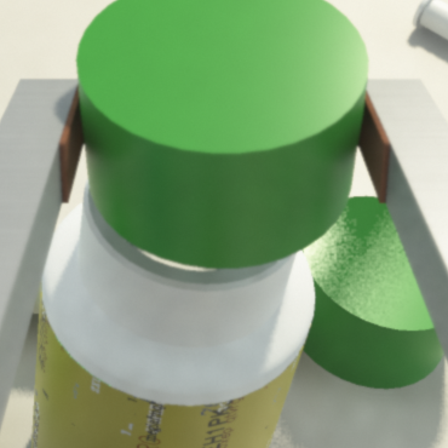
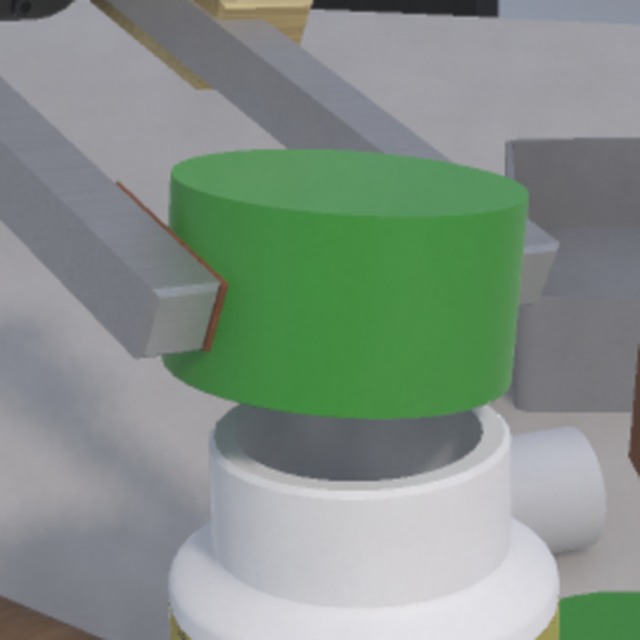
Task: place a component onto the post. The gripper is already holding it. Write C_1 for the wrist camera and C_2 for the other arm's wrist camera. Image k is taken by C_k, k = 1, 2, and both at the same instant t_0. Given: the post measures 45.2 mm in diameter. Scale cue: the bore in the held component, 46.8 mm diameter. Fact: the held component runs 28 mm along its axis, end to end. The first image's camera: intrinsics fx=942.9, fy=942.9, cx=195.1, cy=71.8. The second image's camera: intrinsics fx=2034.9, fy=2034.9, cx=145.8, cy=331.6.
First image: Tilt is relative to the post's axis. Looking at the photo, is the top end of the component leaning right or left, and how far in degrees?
Left, 7.7°
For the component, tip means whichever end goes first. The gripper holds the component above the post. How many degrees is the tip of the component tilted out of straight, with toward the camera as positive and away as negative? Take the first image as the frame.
-2.3°
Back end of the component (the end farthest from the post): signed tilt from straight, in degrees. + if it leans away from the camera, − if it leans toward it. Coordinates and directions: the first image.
-2.3°
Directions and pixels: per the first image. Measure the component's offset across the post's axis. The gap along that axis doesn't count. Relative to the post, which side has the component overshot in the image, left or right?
Right
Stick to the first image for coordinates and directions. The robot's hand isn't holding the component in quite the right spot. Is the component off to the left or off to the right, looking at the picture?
It's off to the right.
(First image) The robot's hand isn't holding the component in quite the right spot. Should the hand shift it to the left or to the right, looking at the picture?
It should shift it to the left.
